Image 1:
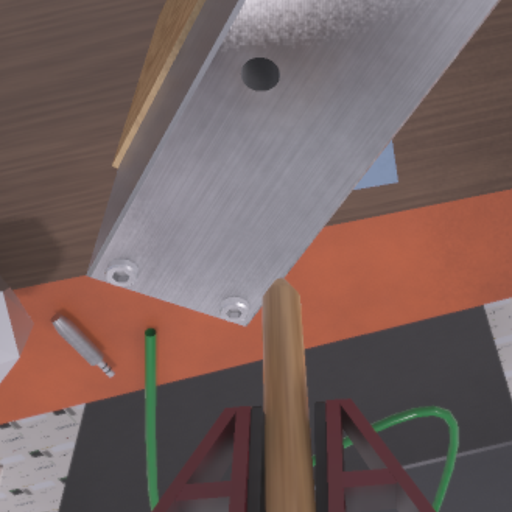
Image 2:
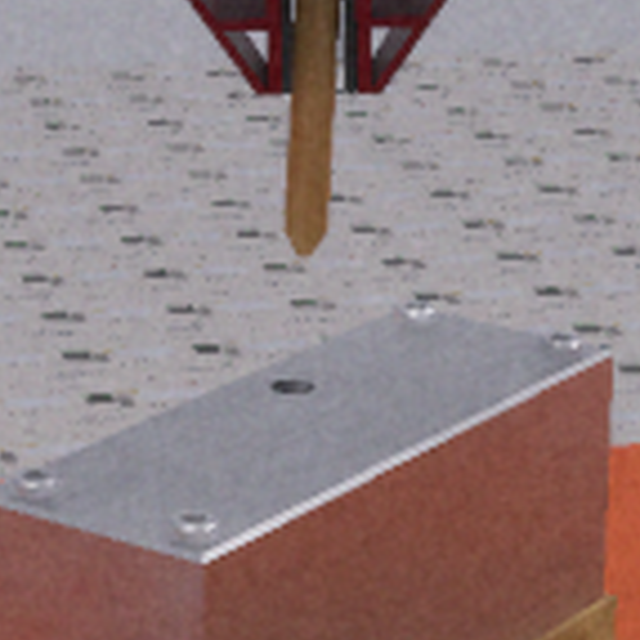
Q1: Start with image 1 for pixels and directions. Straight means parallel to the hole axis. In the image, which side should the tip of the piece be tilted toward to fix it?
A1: Right
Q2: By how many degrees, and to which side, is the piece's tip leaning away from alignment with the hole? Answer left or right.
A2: 2 degrees, left
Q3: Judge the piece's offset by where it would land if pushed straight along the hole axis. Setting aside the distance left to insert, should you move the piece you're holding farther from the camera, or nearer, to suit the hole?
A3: Nearer
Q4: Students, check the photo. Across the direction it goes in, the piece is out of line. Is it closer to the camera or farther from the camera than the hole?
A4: Farther
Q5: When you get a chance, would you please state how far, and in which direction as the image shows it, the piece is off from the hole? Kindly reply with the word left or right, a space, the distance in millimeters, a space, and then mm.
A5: right 3.8 mm
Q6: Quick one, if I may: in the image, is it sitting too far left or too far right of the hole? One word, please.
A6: right
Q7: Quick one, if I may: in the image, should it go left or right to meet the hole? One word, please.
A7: left
